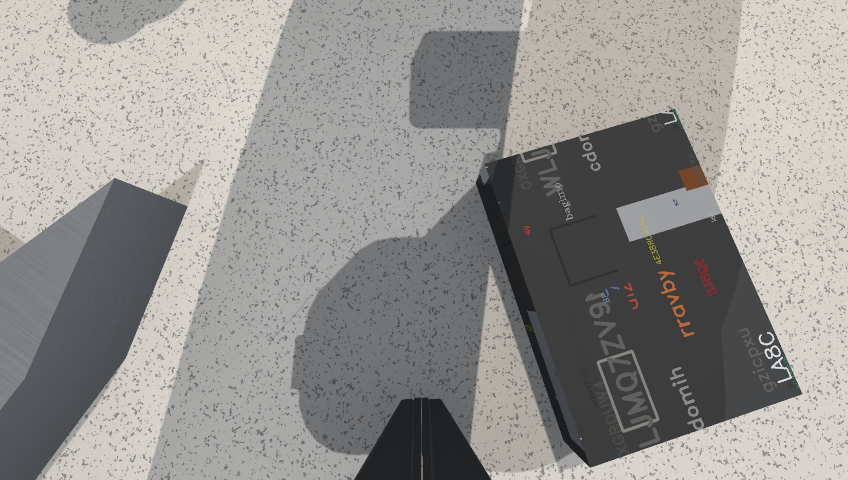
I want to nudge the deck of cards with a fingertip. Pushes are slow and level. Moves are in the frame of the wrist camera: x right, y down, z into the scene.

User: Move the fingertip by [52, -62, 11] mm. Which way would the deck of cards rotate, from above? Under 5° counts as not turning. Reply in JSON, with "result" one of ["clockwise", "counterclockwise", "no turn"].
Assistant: {"result": "clockwise"}

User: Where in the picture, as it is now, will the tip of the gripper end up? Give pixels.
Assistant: [578, 214]

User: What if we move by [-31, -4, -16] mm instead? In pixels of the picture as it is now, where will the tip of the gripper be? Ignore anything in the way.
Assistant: [299, 437]
